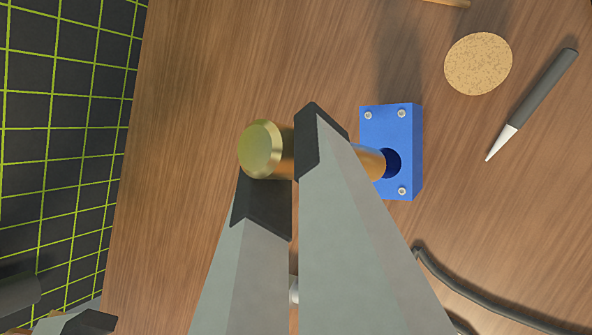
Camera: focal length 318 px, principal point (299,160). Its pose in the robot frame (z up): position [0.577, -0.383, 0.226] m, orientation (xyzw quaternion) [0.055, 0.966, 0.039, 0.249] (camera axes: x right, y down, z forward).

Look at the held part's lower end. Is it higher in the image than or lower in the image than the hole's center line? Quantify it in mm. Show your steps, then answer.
Tip at (370,165), hole at (385,163)
Gap along the axis ≈ 26.2 mm
Pushed straight in, it lands at (383,159)
Its miss has a component of 3.0 px toward the top of the picture
Scale that way ≈ 1.72 px/mm
Offset = 3.0 / 1.72 = 1.7 mm
Answer: Higher, 1.7 mm
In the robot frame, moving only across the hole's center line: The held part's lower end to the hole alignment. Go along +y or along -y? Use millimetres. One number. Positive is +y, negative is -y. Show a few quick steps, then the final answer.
Move right ≈ 1.2 mm, along [-0.99, 0.14, 0.00]
Move toward the bottom of the picture ≈ 1.8 mm, along [0.14, 0.99, 0.00]
y: 1.2 × 0.14 + 1.8 × 0.99 = 2.0 mm
Answer: 2.0
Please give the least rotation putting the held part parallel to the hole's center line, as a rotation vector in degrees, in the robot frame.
[-10, -6, 0]
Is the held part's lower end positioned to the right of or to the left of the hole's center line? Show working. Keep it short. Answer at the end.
Tip at (370,165), hole at (385,163)
Gap along the axis ≈ 26.2 mm
Pushed straight in, it lands at (383,159)
Its miss has a component of 2.2 px left
Scale that way ≈ 1.74 px/mm
Offset = 2.2 / 1.74 = 1.3 mm
Answer: Left
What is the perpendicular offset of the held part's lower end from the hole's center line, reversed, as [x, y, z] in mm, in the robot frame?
[-1.0, 1.9, 0.0]
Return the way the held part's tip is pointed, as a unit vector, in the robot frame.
[-0.10, 0.18, -0.98]
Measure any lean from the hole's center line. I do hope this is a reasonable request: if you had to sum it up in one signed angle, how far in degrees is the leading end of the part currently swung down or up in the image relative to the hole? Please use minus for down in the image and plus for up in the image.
-10°
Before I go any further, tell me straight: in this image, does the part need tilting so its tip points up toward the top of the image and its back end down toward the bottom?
Yes
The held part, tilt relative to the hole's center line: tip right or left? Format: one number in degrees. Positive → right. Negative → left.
7
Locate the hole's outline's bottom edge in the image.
(384,178)
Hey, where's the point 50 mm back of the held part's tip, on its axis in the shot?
(318,157)
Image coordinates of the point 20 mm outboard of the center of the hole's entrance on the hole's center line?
(376,167)
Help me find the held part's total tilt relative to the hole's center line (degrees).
12°
